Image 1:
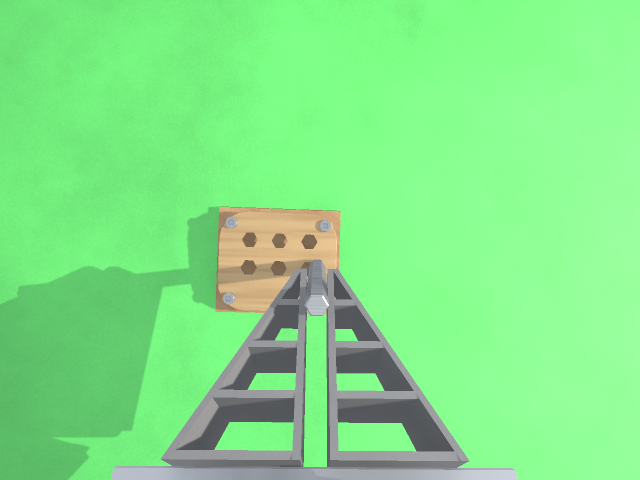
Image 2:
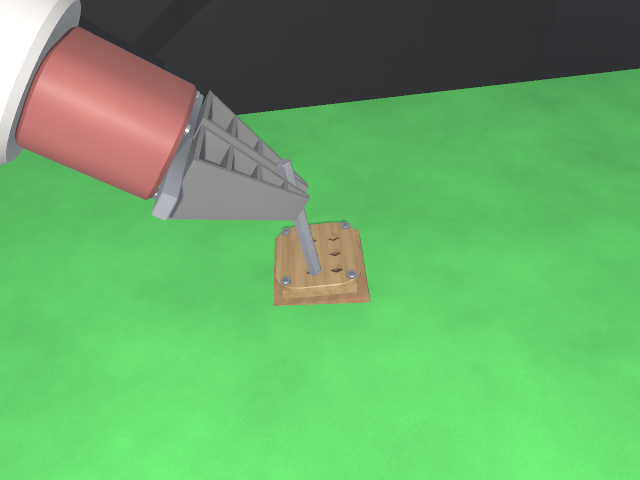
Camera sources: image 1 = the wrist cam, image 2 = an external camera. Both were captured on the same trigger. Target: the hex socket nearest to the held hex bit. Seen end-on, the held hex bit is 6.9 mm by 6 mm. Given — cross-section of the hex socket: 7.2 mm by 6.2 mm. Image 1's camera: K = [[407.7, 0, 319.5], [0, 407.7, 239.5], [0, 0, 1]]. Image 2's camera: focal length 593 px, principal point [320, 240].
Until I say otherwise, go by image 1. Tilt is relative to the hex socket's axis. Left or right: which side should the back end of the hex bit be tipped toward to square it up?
Right

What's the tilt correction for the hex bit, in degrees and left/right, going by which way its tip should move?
2° left

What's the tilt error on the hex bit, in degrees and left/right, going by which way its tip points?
2° right

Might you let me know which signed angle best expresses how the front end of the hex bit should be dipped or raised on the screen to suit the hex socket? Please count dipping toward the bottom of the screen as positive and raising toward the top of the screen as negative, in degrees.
+7°

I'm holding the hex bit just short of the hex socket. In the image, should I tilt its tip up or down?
Down

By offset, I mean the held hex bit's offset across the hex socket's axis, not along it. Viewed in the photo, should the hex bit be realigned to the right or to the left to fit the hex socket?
Left

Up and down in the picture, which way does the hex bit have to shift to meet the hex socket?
Down

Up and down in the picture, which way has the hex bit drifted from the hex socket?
Up

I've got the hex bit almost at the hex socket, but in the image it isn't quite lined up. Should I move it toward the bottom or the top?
bottom
